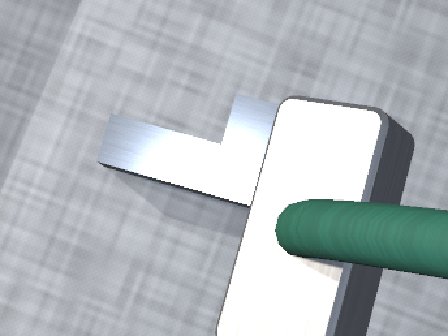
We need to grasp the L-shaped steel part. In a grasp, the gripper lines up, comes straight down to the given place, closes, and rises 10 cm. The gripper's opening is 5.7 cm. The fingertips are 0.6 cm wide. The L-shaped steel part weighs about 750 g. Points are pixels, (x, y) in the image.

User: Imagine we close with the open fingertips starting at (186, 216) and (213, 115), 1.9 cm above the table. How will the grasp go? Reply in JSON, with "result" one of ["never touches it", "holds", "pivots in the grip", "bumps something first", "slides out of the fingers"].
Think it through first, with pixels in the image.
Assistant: Way in: clear.
The fingers overlap it by 1.2 cm from their tips.
Width at the pads: 2.6 cm
Once gripped, the pads press on it head-on.
Weight: about 750 g
Center of mass: (201, 154), 0.7 cm horizontally from the middle of where it's gripped
The pads can hold that.
Answer: {"result": "holds"}
